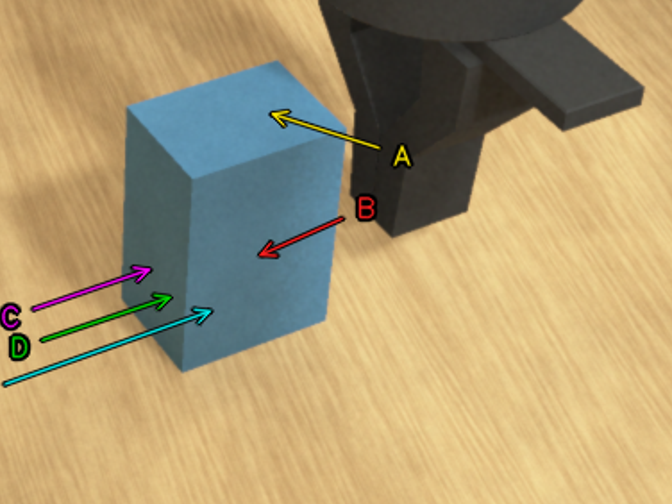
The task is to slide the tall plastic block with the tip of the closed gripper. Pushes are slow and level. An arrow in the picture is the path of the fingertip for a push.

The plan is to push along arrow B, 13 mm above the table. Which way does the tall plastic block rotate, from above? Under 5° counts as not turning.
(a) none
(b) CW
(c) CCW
a
